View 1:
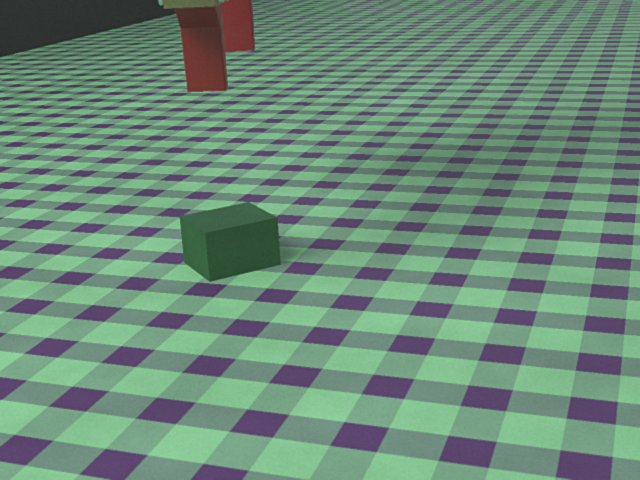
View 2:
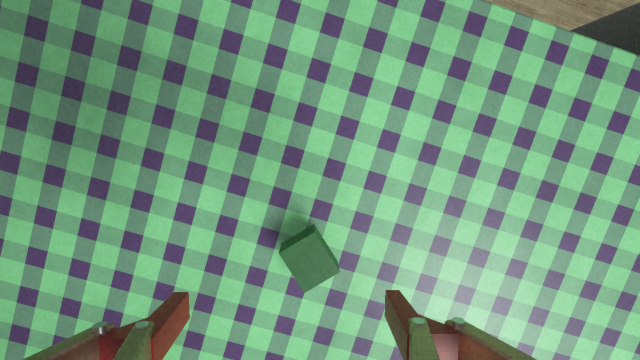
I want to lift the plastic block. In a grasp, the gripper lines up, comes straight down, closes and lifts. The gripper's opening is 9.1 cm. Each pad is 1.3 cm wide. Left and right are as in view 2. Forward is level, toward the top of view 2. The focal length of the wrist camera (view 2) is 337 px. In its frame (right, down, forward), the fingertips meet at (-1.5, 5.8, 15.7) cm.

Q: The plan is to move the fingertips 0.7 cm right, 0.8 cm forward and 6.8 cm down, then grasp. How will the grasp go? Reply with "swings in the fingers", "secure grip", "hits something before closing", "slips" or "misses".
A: secure grip

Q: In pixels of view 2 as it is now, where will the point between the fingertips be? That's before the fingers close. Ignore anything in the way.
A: (305, 242)

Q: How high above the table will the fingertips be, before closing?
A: 1.1 cm
